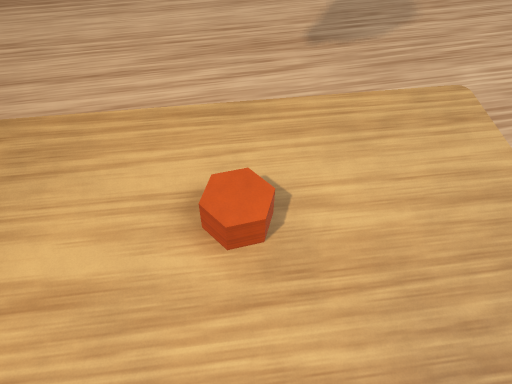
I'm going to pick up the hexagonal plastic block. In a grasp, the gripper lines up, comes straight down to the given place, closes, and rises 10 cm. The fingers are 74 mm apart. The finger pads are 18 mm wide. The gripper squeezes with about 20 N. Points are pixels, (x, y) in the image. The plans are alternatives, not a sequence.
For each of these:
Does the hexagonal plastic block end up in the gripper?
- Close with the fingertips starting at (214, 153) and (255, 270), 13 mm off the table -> Yes
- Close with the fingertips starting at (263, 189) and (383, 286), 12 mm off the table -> No
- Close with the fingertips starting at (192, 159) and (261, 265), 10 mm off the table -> Yes
